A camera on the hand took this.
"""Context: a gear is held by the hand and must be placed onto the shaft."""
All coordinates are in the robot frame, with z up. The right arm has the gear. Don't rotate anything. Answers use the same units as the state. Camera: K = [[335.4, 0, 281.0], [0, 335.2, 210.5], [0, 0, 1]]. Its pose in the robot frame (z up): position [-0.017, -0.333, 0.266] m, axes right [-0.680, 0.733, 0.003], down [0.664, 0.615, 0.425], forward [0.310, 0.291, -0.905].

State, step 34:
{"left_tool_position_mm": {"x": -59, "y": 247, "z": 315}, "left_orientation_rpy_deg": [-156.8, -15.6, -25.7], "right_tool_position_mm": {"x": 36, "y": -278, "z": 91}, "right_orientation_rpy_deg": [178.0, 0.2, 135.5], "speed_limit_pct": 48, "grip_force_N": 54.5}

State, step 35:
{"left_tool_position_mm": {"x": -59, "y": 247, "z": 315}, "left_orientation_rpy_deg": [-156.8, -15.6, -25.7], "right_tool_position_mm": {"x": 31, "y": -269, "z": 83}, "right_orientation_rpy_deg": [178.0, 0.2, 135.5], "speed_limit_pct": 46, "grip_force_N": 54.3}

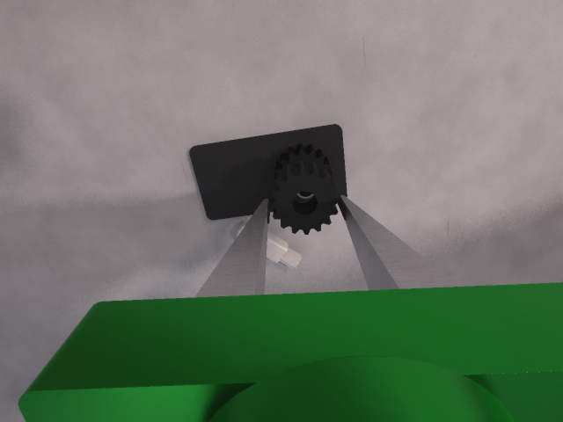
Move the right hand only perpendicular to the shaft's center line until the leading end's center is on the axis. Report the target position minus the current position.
{"x": -2, "y": 1, "z": 0}
